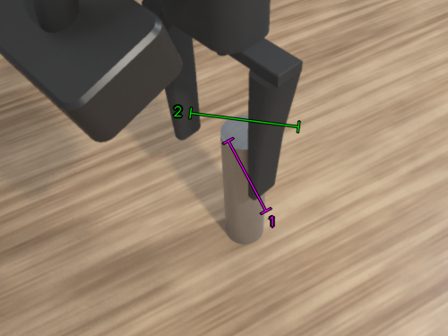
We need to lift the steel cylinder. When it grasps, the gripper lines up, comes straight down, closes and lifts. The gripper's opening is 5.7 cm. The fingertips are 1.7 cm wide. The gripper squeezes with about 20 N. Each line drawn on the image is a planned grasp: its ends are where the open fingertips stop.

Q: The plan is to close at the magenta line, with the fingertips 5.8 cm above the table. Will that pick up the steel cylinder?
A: Yes.
